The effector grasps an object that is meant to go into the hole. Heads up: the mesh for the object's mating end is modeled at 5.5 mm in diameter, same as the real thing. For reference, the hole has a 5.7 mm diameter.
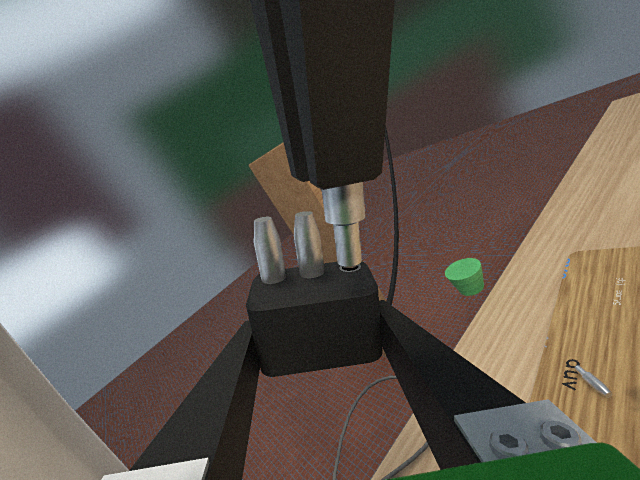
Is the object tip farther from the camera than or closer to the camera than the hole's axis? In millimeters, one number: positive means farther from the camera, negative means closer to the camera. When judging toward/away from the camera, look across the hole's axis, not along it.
-34.4
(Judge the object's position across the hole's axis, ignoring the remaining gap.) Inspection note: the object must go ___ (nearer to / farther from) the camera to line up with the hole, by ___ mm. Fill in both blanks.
Farther from, 34.4 mm
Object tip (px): (349, 264)
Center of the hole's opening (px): (350, 267)
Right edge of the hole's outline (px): (358, 266)
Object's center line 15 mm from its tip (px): (343, 199)
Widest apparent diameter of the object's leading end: 17 px
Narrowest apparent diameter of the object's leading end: 7 px
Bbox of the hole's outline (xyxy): [341, 263, 358, 270]
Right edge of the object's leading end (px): (358, 263)
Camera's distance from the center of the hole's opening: 11.3 cm
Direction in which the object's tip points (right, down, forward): [0.12, 0.93, 0.34]
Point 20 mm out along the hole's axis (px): (344, 211)
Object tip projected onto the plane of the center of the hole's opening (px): (356, 327)
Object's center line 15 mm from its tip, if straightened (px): (343, 199)
